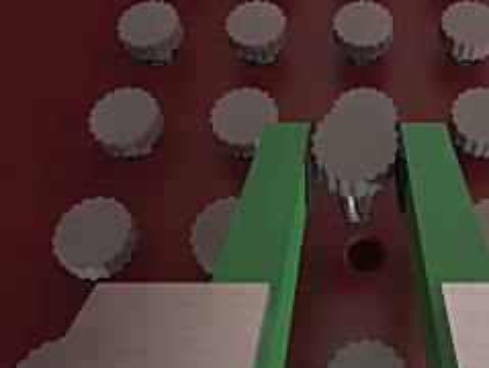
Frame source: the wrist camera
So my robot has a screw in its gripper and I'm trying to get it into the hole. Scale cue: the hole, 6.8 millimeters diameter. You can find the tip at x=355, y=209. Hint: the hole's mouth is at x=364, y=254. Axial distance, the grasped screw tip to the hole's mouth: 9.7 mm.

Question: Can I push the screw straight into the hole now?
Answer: Not yet. Move the screw 1.9 mm right and 5.4 mm to the near side. Then guide it straight in.
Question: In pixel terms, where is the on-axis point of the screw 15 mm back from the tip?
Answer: x=355, y=174
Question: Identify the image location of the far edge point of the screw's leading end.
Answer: x=356, y=195
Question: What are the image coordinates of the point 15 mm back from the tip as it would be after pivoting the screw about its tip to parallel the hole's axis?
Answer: x=355, y=175
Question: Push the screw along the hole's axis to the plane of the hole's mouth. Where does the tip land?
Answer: x=355, y=228
